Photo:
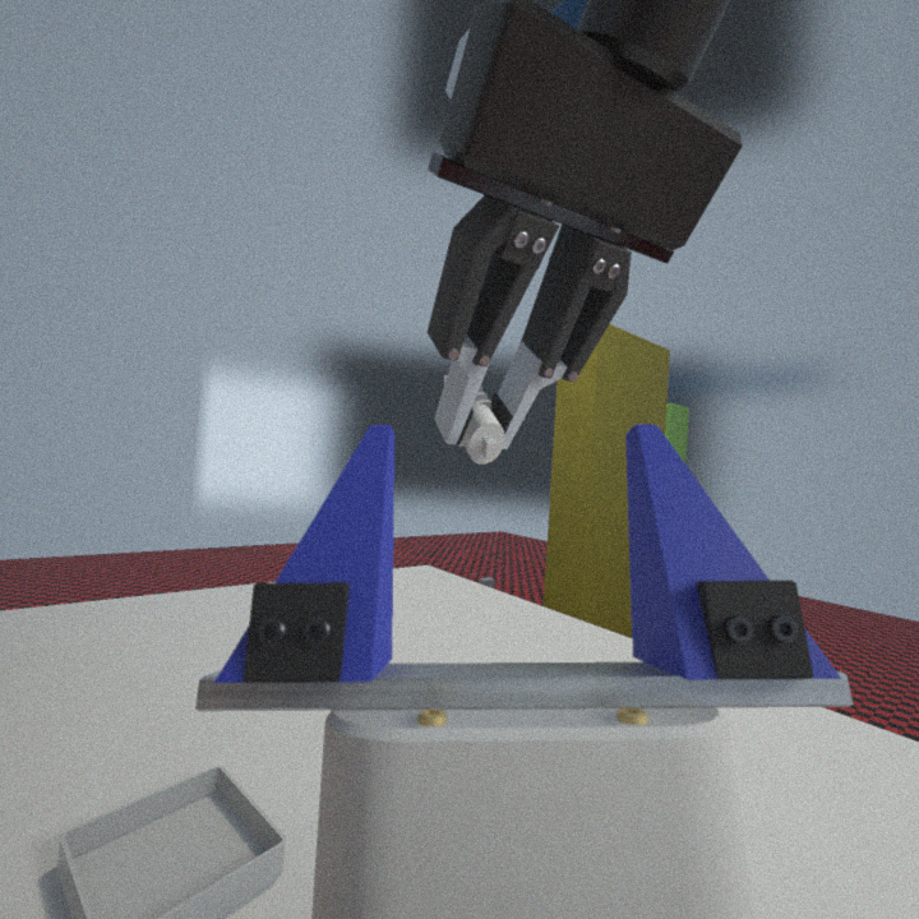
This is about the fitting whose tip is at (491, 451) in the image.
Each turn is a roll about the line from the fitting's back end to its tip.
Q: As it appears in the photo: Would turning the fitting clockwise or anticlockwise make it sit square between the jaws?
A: Clockwise
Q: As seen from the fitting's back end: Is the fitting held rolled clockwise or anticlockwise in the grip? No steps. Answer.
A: Clockwise
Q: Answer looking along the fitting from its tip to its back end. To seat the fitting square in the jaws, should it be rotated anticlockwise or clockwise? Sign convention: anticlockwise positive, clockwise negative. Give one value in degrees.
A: -18
